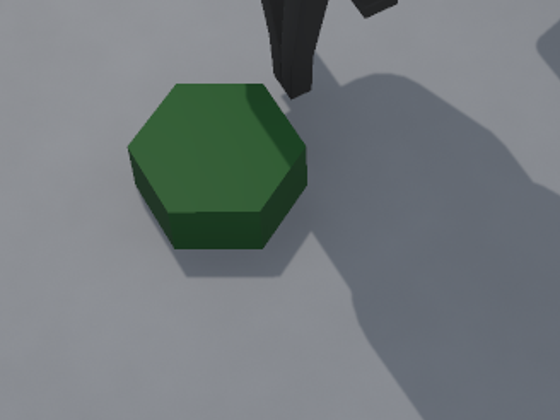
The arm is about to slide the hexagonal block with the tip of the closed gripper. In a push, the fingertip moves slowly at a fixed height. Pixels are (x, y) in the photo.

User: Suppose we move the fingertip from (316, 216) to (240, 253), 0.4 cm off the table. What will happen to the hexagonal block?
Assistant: It slides, and turns clockwise by about 20° (seen from above).
